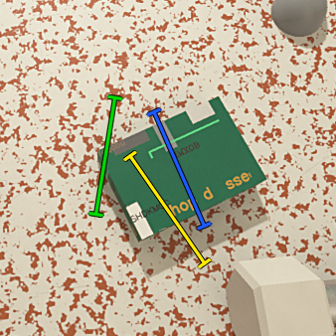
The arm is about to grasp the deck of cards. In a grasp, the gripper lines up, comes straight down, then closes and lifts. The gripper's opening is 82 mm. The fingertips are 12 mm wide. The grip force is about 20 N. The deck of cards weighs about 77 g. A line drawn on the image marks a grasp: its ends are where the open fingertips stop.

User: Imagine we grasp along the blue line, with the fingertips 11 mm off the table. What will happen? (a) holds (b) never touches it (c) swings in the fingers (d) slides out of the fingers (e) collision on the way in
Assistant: a
